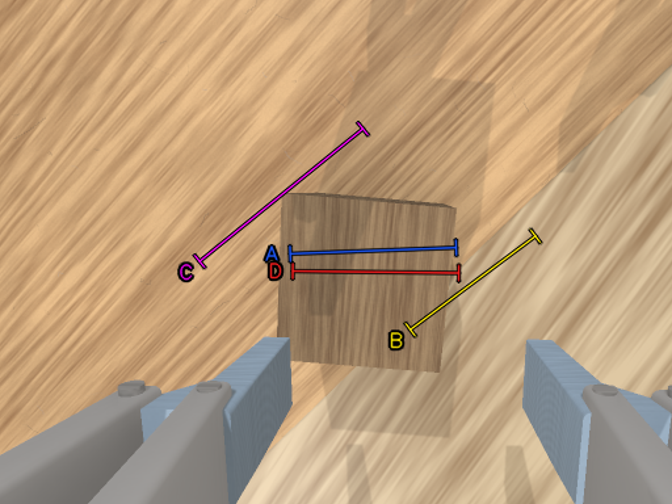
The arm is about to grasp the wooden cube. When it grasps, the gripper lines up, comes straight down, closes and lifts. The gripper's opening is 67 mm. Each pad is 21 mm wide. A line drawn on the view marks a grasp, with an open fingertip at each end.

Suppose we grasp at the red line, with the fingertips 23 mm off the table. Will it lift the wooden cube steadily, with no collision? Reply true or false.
true
